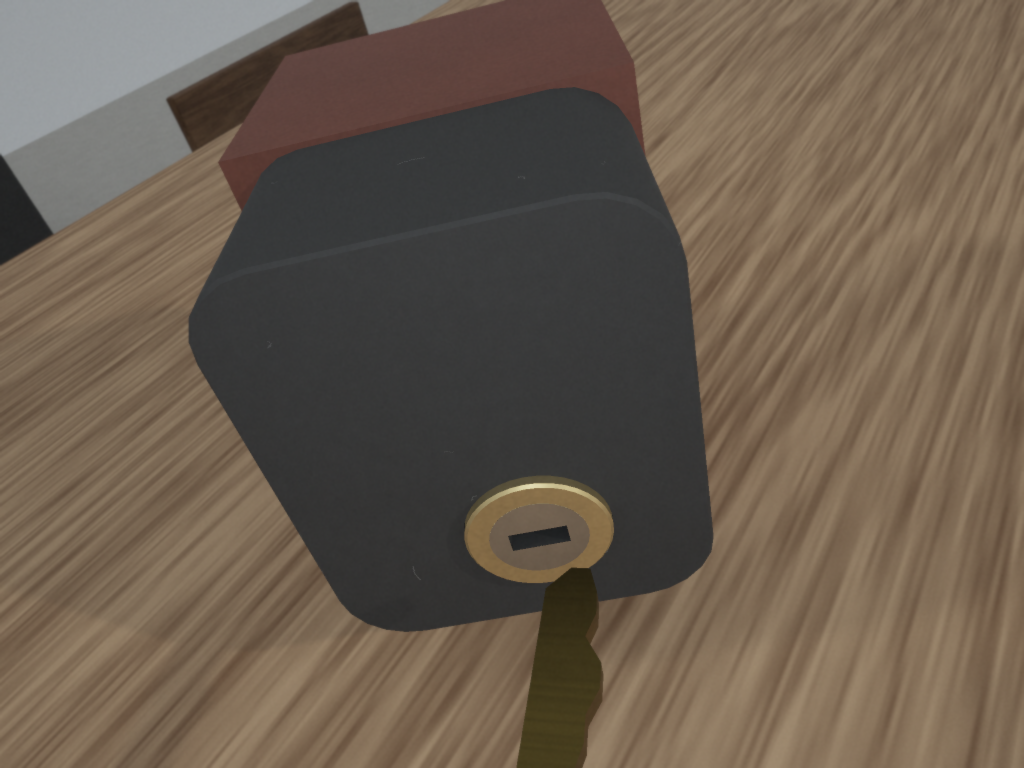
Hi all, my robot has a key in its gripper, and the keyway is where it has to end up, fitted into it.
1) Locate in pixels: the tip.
[582, 574]

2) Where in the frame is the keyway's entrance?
[539, 538]

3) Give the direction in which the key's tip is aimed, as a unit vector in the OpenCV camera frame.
[0.17, -0.66, 0.73]

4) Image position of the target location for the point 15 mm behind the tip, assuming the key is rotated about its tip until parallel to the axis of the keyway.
[597, 693]

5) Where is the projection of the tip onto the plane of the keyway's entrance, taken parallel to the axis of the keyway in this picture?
[572, 503]

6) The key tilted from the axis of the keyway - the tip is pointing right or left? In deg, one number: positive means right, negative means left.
12

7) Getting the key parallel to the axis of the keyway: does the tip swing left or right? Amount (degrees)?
12° left

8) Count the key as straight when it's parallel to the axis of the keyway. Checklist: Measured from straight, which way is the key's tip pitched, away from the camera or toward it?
The tip is pitched 3° toward the camera.

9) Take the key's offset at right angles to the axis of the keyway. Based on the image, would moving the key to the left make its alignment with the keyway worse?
No

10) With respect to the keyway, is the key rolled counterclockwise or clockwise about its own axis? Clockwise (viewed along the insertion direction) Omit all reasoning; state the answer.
Clockwise

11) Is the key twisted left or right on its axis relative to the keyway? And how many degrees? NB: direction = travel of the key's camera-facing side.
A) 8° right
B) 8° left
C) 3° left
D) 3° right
D

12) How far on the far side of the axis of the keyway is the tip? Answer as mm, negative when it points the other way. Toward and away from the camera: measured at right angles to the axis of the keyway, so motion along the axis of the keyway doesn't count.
-6.0
